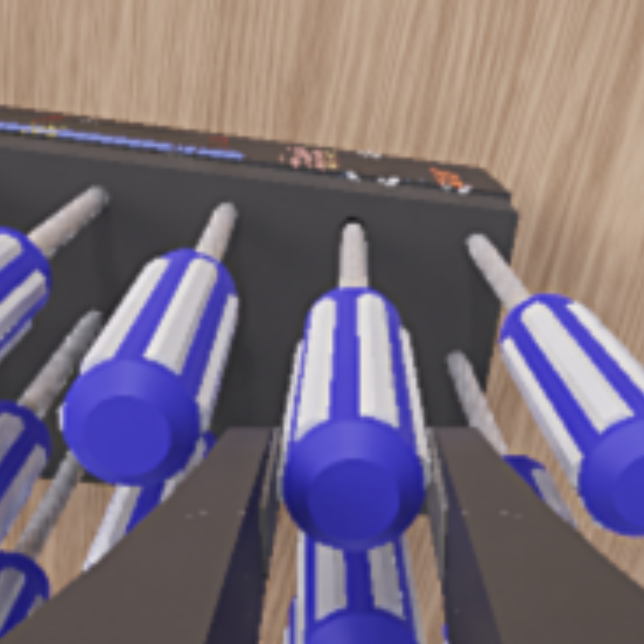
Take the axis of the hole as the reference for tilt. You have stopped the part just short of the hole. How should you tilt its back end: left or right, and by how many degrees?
Right, 2°

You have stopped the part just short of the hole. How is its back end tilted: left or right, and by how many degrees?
Left, 2°
